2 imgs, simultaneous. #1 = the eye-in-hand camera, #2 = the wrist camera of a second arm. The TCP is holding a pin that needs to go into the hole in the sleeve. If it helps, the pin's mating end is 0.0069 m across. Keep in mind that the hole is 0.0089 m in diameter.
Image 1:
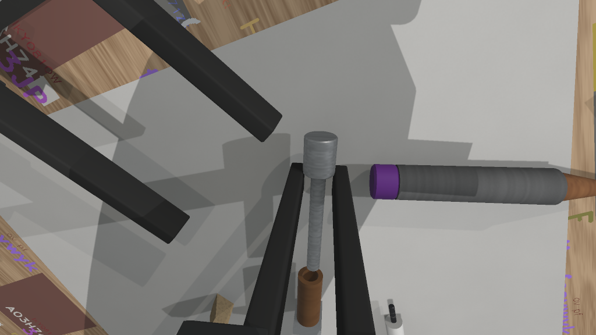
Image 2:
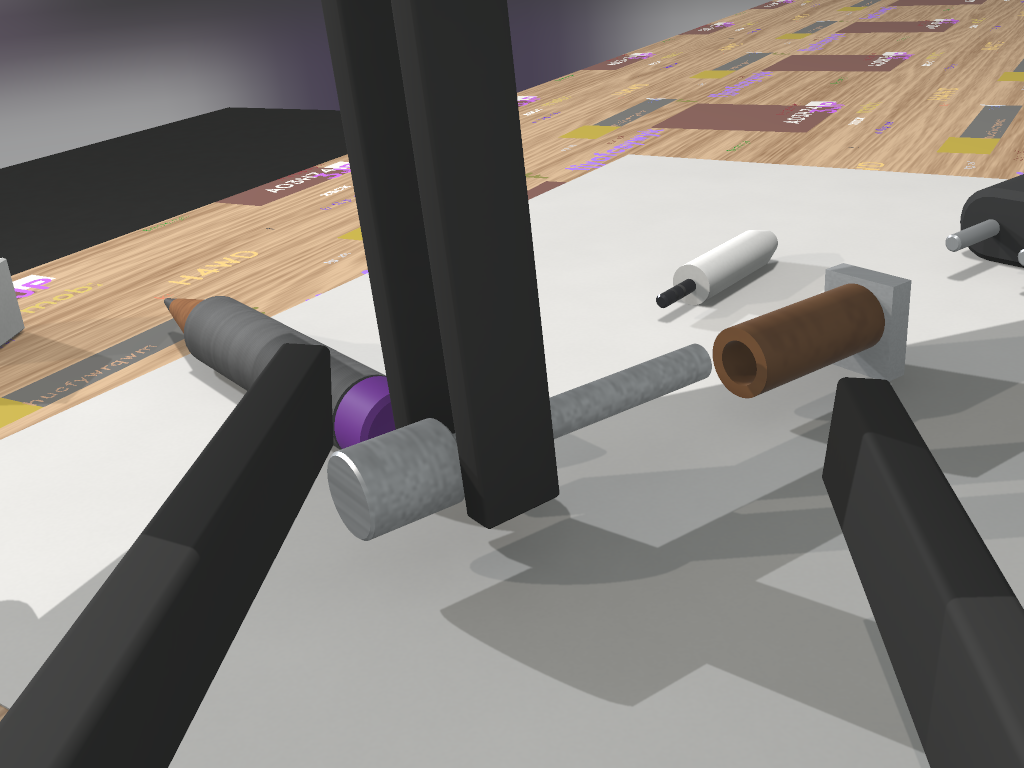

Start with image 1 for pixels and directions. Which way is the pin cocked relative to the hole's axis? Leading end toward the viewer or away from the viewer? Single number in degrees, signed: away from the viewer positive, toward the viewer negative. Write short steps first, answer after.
If it were straight, the pin would be seen about 45° from end-on
It's seen about 46° from end-on
Its back end leans 46 - 45 = 1° away from the viewer, so its leading end points toward the viewer
Answer: -1
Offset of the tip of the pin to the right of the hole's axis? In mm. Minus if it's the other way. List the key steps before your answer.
Leading end at (313, 266), hole at (310, 275)
Gap along the axis ≈ 9.5 mm
Pushed straight in, it lands at (312, 279)
Its miss has a component of 2.0 px to the right
Scale that way ≈ 1.81 px/mm
Offset = 2.0 / 1.81 = 1.1 mm
Answer: 1.1
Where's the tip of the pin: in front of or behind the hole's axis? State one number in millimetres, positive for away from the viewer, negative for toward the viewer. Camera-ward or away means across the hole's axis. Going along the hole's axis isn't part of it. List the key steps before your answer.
Image 1: leading end at (313, 266), hole at (310, 275)
Image 2: leading end at (698, 361), hole at (739, 363)
Let g be the gap along the axis, d the offset away from image 1's camera, and s the offset to the right in image 1
s ≈ 1.1 mm
In image 1 it looks 4.5 mm out along the axis: 0.69 g + 0.72 d = 4.5
In image 2 it looks -3.1 mm across the axis (down is positive): 0.86 d - 0.51 s = -3.1
Solving: g = 9.6 mm, d = -3.0 mm
Answer: -3.0
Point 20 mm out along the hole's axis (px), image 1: (312, 247)
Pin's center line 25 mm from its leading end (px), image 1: (315, 228)
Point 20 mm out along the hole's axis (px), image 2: (661, 394)
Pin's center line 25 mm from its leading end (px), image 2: (594, 401)
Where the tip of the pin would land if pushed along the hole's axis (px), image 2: (734, 347)
